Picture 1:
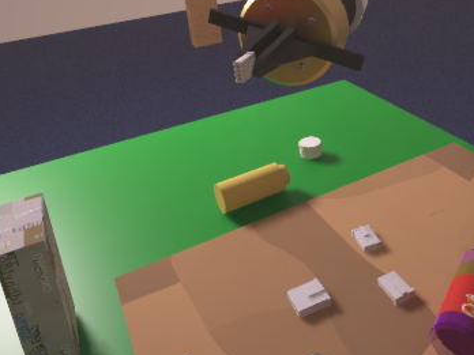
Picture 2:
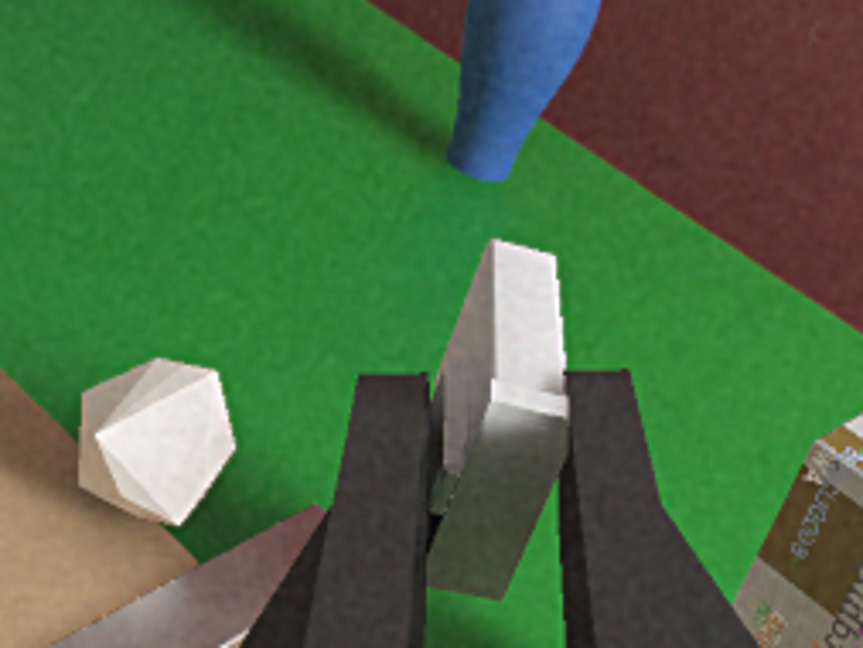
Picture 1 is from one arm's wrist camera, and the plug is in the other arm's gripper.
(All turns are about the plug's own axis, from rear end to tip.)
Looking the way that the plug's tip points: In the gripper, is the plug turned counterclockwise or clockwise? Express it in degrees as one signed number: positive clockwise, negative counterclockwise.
18
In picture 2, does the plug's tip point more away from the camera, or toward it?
Away
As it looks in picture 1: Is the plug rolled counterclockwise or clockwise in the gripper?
Counterclockwise
